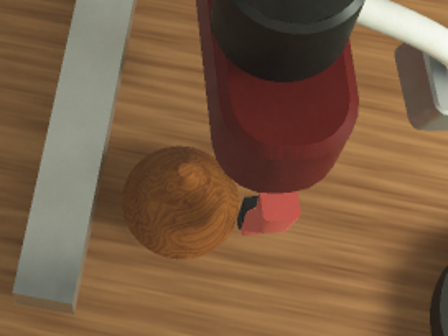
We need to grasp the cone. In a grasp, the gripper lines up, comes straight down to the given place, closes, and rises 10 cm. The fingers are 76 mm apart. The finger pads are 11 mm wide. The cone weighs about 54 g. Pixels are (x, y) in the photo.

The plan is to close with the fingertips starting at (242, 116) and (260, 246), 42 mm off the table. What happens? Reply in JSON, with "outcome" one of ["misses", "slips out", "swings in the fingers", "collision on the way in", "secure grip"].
{"outcome": "misses"}
